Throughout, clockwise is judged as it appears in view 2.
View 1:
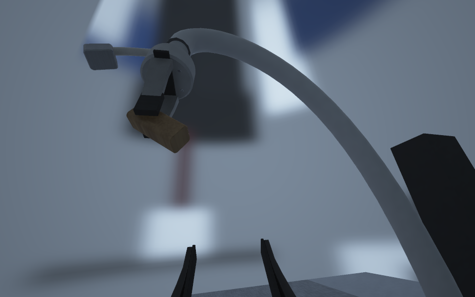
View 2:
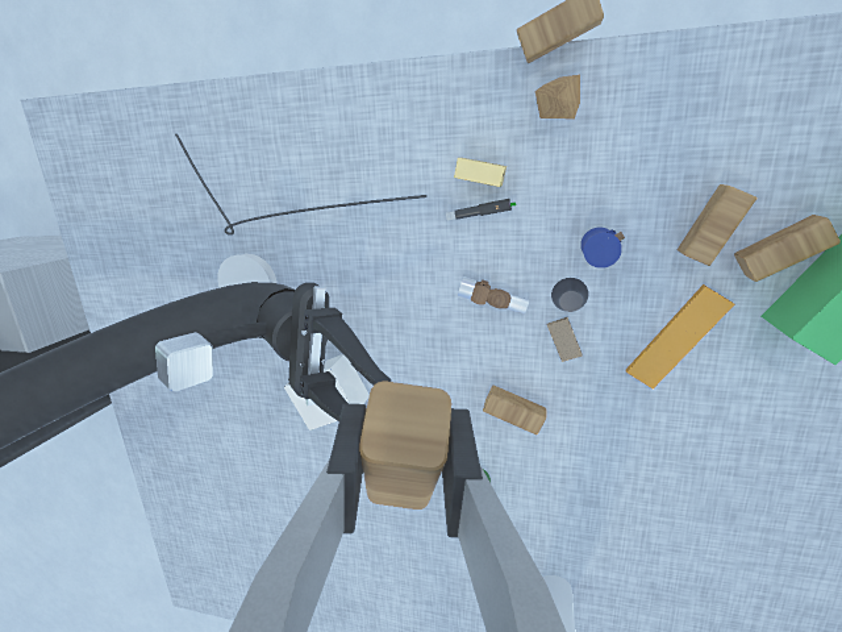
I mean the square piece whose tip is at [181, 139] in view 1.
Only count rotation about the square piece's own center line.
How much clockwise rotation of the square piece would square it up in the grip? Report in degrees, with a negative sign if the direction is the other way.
-5

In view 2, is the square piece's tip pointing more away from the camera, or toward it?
Away

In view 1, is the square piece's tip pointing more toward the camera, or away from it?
Toward
